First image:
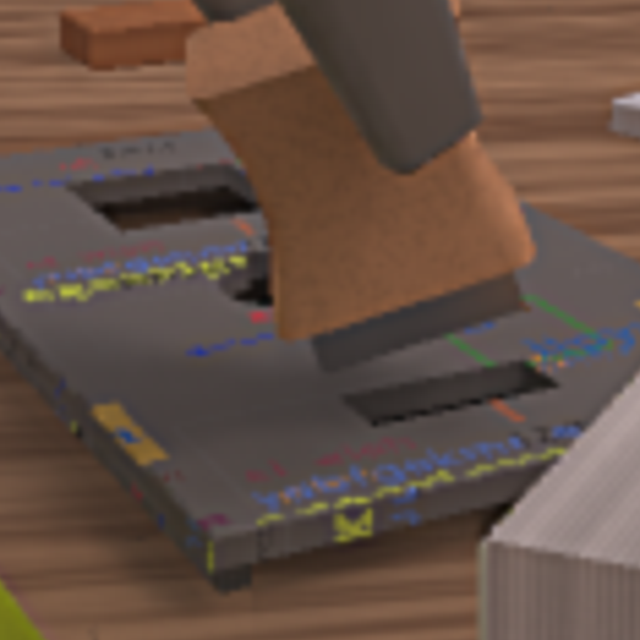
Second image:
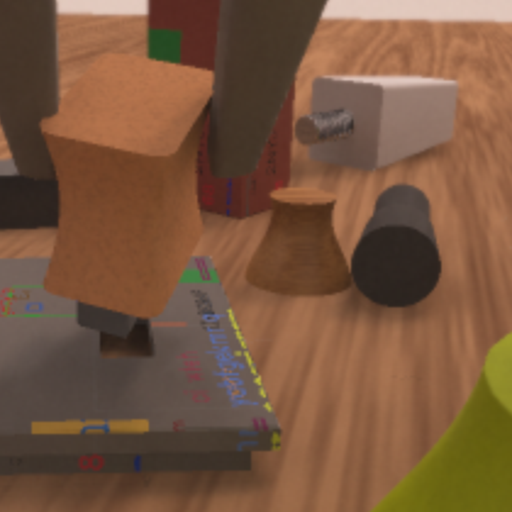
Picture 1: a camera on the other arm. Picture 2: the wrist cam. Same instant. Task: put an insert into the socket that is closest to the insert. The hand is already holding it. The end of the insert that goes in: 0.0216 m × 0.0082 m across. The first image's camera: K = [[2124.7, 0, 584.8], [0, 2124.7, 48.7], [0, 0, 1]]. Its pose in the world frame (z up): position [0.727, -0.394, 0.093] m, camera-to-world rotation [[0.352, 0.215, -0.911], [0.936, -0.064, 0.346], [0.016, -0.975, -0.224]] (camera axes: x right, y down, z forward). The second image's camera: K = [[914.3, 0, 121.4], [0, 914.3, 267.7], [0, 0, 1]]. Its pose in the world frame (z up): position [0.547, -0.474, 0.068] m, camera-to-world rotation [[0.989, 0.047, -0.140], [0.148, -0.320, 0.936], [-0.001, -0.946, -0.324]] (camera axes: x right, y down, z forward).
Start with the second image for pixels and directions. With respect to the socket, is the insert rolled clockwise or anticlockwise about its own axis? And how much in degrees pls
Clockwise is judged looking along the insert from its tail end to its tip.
clockwise, 22°

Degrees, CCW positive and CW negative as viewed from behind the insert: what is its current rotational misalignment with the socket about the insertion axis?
-22°

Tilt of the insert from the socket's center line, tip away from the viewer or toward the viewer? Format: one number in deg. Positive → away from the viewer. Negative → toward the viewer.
19

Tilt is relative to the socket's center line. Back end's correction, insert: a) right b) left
b

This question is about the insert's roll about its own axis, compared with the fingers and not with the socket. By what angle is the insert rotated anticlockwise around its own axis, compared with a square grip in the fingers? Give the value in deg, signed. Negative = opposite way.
-22

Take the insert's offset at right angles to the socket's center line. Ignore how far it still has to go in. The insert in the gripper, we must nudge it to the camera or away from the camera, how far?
Away from the camera, 3.4 mm.

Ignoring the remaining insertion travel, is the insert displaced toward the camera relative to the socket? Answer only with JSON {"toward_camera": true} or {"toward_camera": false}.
{"toward_camera": true}
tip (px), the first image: (420, 324)
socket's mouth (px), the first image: (451, 391)
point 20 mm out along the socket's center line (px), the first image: (451, 208)
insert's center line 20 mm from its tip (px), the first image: (364, 157)
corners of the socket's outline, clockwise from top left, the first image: (336, 397), (522, 359), (563, 386), (373, 426)
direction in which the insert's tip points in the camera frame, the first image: [0.25, 0.88, 0.40]
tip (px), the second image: (125, 293)
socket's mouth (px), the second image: (125, 330)
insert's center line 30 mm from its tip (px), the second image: (133, 130)
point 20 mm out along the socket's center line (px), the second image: (125, 216)
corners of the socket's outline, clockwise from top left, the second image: (99, 306), (147, 306), (156, 357), (100, 358)
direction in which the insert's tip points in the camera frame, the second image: [-0.04, 0.79, 0.61]
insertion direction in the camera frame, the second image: [0.00, 0.95, 0.32]
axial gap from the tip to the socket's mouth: 0.0080 m
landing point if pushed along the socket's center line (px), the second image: (125, 338)
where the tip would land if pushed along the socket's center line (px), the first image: (420, 396)

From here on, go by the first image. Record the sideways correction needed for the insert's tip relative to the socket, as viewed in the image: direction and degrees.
Left, 16°
